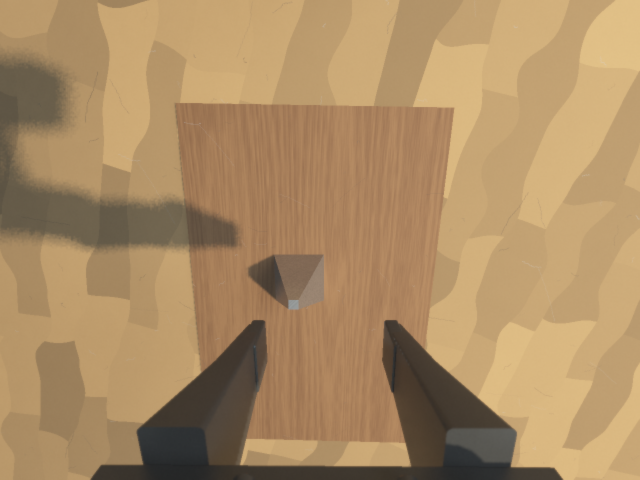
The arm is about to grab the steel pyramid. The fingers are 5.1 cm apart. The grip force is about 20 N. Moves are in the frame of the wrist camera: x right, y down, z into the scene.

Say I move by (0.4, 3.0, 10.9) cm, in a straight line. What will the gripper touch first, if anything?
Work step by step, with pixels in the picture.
Path of the gripper's tip: (324, 341) to (327, 331)
Height above the table: 12.9 cm to 3.1 cm
Nothing is in the way.
Answer: Nothing
